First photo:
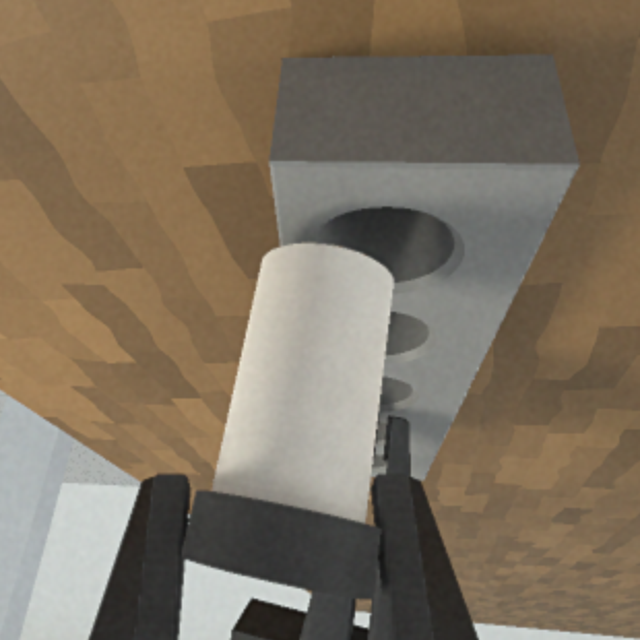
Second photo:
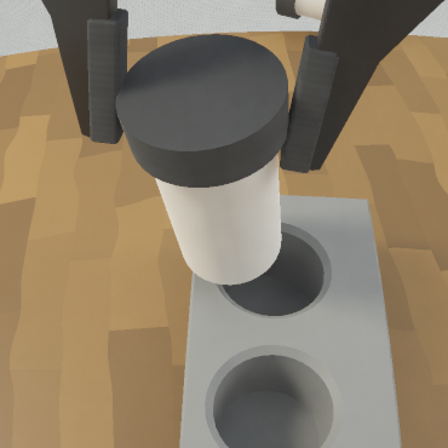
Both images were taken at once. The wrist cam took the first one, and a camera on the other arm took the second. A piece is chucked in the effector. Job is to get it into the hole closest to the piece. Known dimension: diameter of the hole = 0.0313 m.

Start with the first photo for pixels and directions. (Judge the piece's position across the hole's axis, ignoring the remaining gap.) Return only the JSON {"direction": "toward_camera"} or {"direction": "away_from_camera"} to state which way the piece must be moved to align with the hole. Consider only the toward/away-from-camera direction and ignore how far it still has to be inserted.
{"direction": "away_from_camera"}
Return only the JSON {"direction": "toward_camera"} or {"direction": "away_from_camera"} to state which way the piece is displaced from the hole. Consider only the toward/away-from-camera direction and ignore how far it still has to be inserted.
{"direction": "toward_camera"}
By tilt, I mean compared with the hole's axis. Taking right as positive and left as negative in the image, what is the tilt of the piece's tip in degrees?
6°
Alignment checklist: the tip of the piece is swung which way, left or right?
right
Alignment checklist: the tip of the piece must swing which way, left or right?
left
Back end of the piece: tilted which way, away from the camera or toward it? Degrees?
Away from the camera, 8°
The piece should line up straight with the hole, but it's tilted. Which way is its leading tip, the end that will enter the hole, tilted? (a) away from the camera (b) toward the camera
b
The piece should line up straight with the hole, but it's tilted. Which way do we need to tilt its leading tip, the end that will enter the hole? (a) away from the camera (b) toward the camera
a
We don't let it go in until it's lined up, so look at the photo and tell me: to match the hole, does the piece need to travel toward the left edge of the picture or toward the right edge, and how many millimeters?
Toward the right edge, 12 mm
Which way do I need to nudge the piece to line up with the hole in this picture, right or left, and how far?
Right, 12 mm
